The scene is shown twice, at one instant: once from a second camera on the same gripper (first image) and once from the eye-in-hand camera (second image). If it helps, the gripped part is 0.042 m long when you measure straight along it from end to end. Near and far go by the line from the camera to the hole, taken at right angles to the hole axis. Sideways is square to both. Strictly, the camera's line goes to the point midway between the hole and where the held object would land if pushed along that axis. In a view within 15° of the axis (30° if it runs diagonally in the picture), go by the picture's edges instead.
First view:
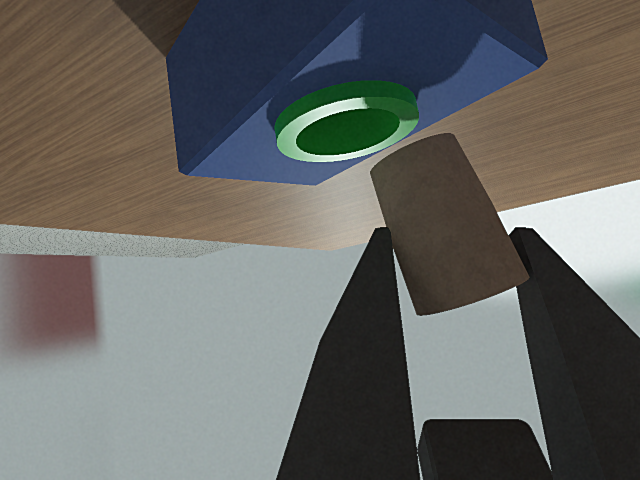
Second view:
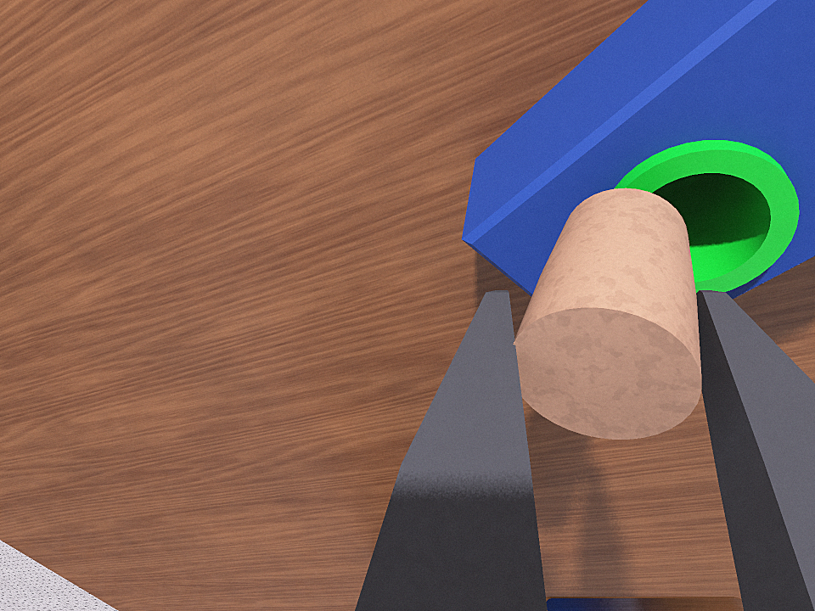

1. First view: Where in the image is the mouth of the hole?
[347, 134]

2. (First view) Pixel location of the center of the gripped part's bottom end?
[411, 156]

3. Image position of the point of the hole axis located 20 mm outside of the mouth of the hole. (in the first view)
[360, 202]

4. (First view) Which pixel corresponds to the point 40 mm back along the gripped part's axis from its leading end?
[467, 288]

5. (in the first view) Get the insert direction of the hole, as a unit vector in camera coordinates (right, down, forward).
[-0.17, -0.97, 0.16]

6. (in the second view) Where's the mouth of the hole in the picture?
[695, 231]

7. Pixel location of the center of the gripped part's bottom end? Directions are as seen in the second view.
[623, 240]

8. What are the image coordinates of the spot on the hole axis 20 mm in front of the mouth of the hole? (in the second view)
[714, 288]

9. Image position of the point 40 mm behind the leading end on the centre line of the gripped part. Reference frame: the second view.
[600, 370]

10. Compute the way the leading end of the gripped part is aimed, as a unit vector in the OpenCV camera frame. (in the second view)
[0.35, -0.63, 0.70]

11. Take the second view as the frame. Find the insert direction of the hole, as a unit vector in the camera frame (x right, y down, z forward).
[0.17, -0.66, 0.73]

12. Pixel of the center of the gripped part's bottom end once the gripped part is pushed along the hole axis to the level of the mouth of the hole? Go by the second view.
[619, 218]

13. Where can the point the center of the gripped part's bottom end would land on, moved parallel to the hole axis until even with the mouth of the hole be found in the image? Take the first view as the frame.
[405, 128]

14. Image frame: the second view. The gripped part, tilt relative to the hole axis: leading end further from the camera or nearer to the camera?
further

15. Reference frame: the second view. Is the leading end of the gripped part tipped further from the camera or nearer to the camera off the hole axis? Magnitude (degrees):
further, 5°

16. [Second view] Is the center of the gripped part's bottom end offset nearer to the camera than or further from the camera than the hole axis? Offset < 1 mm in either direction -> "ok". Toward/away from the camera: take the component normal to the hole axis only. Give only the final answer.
nearer

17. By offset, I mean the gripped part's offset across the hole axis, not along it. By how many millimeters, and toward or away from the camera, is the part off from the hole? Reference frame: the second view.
9 mm toward the camera.

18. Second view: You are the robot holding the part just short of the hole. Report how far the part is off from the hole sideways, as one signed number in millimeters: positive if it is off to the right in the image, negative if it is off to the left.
-15 mm

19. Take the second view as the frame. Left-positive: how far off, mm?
15 mm
